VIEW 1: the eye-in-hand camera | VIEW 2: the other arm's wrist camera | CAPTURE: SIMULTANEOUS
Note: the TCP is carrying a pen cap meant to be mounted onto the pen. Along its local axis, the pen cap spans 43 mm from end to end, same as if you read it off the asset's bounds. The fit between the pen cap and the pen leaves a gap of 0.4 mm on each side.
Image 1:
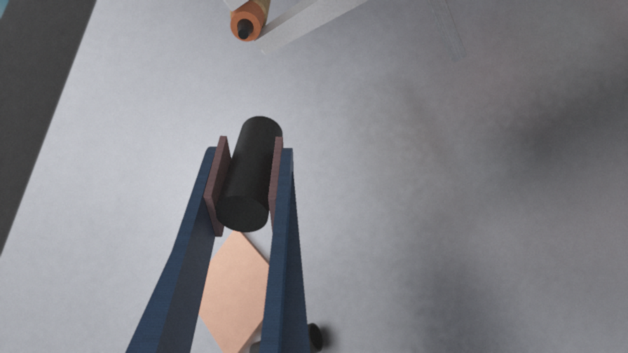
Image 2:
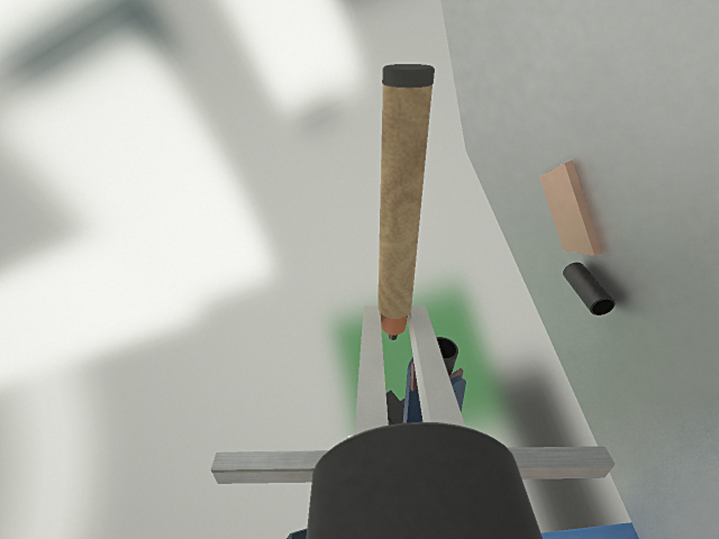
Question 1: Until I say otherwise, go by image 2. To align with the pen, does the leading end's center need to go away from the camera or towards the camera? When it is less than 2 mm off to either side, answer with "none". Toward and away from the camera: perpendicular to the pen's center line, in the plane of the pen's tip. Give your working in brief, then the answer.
Image 2: leading end at [443, 348], pen at [392, 337]
Image 1: leading end at [262, 133], pen at [243, 34]
Let g be the gap along the axis, d the offset away from image 2's camera, and s the offset to the right in image 2
s ≈ 25.5 mm
In image 2 it looks 3.7 mm out along the axis: 0.69 g - 0.72 d + 0.08 s = 3.7
In image 1 it looks 31.4 mm out along the axis: 0.39 g + 0.85 d + 0.35 s = 31.4
Solving: g = 20.3 mm, d = 17.1 mm
Answer: towards
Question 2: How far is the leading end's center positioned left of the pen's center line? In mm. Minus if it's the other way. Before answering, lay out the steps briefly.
Leading end at [443, 348], pen at [392, 337]
Gap along the axis ≈ 20.1 mm
Pushed straight on, it lands at [448, 320]
Its miss has a component of 53.1 px right
Scale that way ≈ 2.08 px/mm
Offset = 53.1 / 2.08 = 25.5 mm
Answer: -25.5
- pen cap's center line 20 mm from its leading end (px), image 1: [253, 166]
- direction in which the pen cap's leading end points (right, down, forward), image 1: [0.04, -0.66, 0.75]
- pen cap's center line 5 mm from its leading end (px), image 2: [441, 354]
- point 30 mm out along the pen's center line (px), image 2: [390, 377]
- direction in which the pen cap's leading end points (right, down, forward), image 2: [0.04, -0.79, -0.61]
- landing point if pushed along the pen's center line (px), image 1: [265, 105]
